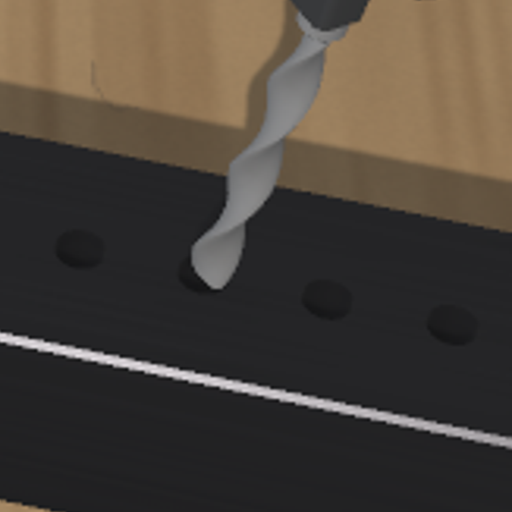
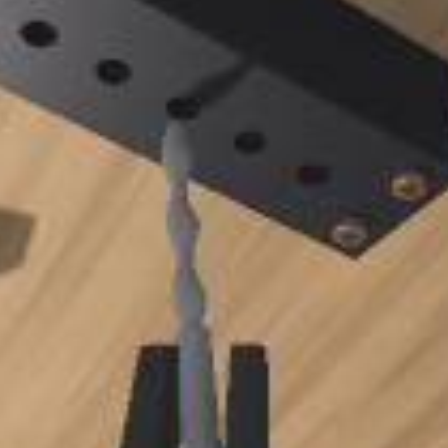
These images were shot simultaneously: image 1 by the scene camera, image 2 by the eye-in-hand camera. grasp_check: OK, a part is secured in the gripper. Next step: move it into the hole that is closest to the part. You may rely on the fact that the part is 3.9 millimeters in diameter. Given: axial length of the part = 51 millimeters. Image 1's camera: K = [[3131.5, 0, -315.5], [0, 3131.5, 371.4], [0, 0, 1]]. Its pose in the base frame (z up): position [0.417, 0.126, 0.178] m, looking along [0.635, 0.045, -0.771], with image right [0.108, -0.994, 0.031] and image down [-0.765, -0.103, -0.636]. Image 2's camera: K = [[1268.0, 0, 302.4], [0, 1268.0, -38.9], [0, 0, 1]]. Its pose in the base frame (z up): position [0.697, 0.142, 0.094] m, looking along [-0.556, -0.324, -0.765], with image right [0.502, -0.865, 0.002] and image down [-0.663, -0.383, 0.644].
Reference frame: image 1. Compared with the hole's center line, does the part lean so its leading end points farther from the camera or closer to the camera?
closer
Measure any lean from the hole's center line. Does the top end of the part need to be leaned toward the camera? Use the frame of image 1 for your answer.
Yes
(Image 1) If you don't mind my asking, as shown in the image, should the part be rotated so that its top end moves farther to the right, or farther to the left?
Its top end should move 8° farther to the left.
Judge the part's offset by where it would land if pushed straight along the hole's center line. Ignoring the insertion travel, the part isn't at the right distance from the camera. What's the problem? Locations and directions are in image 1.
It's too close to the camera.
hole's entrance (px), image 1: (203, 274)
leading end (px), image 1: (207, 272)
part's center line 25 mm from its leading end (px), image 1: (307, 53)
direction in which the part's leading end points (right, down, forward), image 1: [-0.18, 0.63, 0.75]
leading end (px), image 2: (175, 130)
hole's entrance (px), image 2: (183, 108)
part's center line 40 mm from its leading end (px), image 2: (201, 440)
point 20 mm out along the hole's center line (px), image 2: (170, 239)
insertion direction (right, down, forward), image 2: [0.00, -0.64, 0.77]
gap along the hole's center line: 2 mm
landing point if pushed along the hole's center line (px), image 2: (176, 116)
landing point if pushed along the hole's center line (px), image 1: (202, 290)
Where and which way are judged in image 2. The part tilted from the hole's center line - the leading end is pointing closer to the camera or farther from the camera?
closer
